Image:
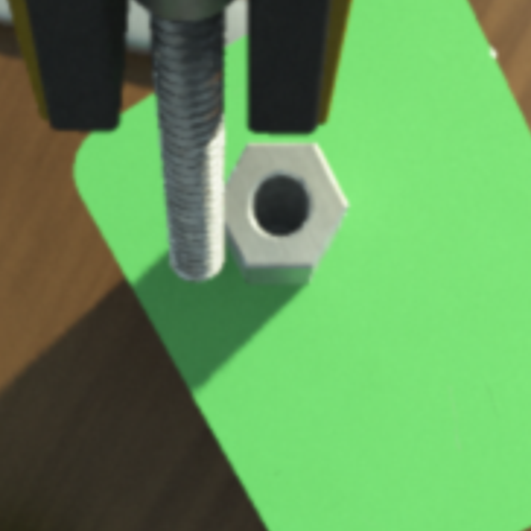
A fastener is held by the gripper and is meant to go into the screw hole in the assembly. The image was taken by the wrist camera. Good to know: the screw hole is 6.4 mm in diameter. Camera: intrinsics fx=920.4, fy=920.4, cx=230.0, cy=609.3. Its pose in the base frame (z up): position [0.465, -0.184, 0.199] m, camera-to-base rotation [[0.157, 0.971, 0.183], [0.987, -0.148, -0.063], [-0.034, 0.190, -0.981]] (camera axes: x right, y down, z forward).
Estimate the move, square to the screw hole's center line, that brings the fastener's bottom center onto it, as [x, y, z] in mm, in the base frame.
[-4.2, 9.9, 0.0]
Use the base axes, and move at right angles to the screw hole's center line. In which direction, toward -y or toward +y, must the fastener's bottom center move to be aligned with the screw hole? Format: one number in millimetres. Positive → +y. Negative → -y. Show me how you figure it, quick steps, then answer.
Move to the right ≈ 9.1 mm, along [0.16, 0.99, 0.00]
Move toward the bottom of the picture ≈ -5.7 mm, along [0.99, -0.16, 0.00]
y: 9.1 × 0.99 + -5.7 × -0.16 = 9.9 mm
Final answer: 9.9
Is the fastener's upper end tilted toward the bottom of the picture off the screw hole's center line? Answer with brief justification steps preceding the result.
Bottom at (196, 259)
30 mm back along its center line: (187, 29)
If it were straight, that would be at (169, 188)
The difference has a component of 169.7 px toward the top of the picture
At about 14.05 px/mm, that's 169.7 / 14.05 = 12.1 mm
Its upper end leans asin(12.1 / 30) = 24° that way, so its bottom points toward the bottom of the picture
Final answer: No
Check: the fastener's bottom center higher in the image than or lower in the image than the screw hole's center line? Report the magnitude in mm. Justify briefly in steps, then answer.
Bottom at (196, 259), screw hole at (280, 205)
Gap along the axis ≈ 1.2 mm
Pushed straight in, it lands at (197, 261)
Its miss has a component of 55.5 px toward the bottom of the picture
Scale that way ≈ 9.66 px/mm
Offset = 55.5 / 9.66 = 5.7 mm
Final answer: 5.7 mm lower
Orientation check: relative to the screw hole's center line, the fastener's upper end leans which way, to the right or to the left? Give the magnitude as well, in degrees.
2° right
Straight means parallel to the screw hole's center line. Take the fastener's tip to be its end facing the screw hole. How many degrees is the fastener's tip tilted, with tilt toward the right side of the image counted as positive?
-2°
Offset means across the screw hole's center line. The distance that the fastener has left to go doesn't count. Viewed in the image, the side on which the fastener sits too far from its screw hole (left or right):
Left
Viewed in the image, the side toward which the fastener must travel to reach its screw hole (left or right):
Right
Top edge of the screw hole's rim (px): (280, 174)
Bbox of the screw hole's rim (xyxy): [251, 174, 309, 236]
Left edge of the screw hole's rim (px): (251, 205)
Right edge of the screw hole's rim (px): (309, 205)
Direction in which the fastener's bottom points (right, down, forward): [-0.01, 0.22, 0.98]
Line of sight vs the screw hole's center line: 13°
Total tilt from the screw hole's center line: 24°
